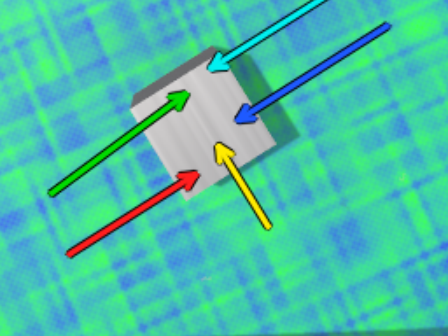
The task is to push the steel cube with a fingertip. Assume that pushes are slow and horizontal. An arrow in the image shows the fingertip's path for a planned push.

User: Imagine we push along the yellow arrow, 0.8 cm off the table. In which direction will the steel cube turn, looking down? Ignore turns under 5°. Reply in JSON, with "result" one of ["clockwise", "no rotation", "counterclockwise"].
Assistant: {"result": "no rotation"}
